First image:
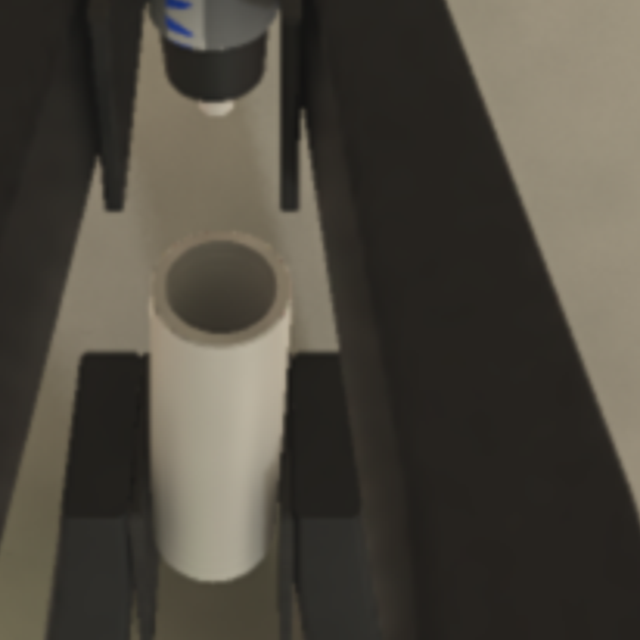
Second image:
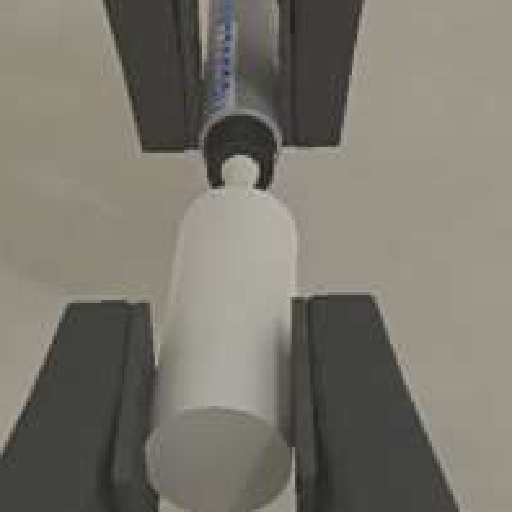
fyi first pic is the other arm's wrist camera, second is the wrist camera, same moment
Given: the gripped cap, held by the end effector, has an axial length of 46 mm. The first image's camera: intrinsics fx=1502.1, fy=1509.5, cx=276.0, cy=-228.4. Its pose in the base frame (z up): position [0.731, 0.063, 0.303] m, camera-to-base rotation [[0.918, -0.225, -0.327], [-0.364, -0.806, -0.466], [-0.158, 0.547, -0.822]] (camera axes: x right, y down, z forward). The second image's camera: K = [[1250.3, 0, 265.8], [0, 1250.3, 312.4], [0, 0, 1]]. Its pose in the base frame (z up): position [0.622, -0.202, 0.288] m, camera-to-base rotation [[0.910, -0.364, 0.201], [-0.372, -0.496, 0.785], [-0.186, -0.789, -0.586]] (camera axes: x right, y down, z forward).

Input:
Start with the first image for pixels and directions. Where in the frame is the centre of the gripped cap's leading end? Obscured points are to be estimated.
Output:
[221, 285]

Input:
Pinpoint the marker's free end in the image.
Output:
[216, 104]

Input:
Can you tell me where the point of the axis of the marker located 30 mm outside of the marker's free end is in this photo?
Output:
[221, 286]

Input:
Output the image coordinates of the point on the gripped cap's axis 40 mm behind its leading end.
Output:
[214, 492]

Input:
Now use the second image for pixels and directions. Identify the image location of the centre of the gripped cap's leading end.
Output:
[238, 235]

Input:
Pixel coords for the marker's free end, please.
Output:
[239, 189]

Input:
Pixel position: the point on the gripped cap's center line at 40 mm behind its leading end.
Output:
[220, 427]

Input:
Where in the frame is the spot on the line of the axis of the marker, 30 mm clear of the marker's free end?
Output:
[238, 301]

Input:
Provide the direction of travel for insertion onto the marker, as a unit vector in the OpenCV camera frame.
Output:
[-0.01, -0.59, 0.81]

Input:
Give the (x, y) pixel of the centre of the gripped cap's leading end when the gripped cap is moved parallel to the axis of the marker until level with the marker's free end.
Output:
[239, 156]

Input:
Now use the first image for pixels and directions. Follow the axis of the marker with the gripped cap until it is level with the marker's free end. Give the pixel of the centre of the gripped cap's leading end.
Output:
[216, 144]

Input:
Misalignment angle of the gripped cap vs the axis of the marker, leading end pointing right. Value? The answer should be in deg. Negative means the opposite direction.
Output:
+2.3

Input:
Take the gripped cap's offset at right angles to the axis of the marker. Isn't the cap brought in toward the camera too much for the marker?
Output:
Yes
